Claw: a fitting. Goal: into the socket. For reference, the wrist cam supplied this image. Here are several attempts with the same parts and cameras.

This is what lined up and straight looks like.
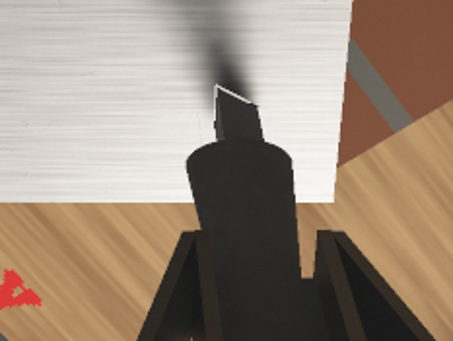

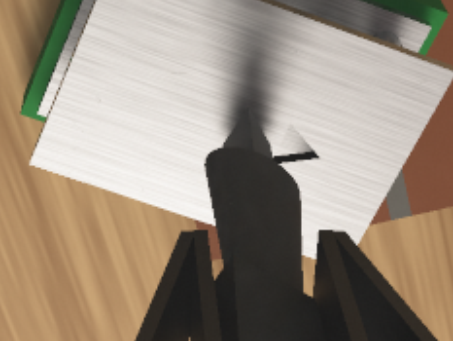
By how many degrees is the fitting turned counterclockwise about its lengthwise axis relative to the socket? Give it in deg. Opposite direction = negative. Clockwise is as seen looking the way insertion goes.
-9

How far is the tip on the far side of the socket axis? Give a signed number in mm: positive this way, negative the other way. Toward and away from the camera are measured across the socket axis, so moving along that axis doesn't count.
-4.7

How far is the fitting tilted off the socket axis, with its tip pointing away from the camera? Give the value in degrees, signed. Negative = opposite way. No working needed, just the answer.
5

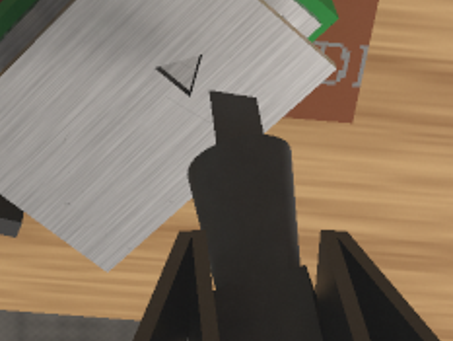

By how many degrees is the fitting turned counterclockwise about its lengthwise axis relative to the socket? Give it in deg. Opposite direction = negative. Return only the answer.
-28

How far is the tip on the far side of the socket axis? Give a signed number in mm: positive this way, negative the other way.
1.2

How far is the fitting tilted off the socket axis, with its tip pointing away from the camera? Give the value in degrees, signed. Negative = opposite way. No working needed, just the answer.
-1

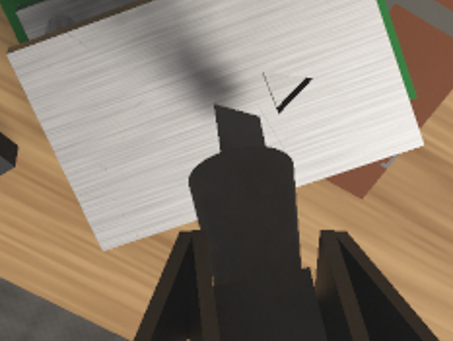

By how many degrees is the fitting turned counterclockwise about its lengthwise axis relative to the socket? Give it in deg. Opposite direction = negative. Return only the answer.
-8

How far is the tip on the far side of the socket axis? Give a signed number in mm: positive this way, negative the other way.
2.4

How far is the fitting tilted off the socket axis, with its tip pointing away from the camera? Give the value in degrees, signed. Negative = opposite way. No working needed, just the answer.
2

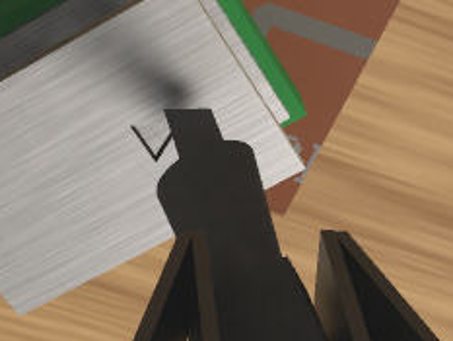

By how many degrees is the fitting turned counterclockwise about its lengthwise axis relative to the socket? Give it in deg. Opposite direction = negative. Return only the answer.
-4

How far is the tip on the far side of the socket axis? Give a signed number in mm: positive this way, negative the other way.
-3.4

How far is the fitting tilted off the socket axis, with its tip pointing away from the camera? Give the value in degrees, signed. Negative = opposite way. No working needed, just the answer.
2

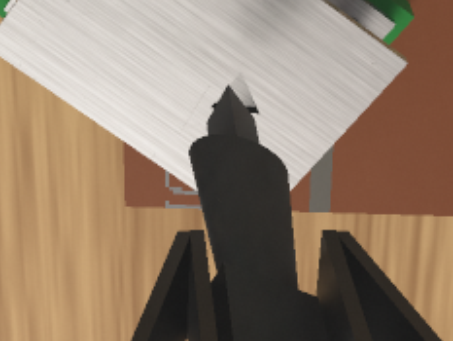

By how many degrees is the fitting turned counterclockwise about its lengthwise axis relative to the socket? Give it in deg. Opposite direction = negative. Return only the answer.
11

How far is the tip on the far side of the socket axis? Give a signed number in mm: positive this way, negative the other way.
-2.2

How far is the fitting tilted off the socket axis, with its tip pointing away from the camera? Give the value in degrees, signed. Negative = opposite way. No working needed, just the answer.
-4

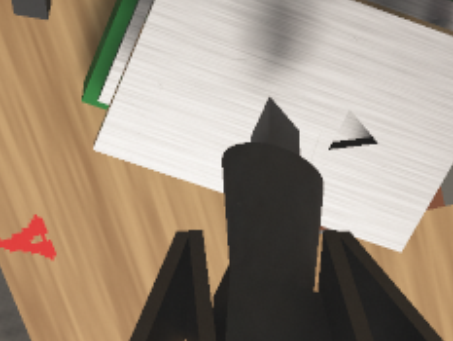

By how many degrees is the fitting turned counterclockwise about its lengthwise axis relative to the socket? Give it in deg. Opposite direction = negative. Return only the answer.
1

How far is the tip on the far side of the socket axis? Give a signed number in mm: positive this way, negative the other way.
-8.0

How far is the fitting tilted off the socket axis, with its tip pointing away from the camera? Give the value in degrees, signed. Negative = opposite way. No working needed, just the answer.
3

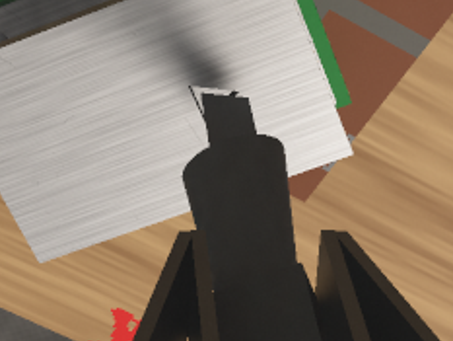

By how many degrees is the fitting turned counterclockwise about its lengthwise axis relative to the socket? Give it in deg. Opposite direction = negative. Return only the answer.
0

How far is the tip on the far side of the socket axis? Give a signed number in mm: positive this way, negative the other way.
-0.1

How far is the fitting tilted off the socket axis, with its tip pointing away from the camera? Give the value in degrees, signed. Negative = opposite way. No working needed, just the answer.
0
